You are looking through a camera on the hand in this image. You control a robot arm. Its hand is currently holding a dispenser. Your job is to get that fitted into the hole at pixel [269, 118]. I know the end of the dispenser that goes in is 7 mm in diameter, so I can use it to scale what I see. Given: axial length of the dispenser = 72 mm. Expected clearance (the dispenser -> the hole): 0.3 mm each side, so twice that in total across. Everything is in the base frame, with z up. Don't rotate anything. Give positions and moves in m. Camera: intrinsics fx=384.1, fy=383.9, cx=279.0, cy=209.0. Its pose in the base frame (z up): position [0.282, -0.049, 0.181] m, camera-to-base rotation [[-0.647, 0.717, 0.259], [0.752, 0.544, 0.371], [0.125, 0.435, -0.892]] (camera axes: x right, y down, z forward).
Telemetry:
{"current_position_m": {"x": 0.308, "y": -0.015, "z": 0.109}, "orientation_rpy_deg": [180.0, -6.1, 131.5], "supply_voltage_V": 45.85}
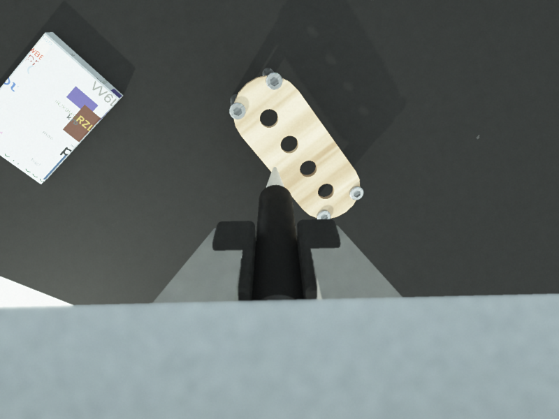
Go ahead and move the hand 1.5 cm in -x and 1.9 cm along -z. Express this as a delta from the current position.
{"x": -0.015, "y": 0.000, "z": -0.019}
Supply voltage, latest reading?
45.85 V
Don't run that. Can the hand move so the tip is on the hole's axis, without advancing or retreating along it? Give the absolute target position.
{"x": 0.301, "y": -0.019, "z": 0.109}
